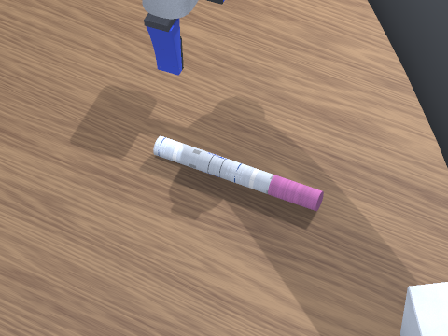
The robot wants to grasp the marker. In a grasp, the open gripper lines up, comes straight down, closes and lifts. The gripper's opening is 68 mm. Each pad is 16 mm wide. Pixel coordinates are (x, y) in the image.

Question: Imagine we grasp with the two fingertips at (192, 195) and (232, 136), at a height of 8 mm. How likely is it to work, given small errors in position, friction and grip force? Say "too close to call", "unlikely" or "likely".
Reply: likely
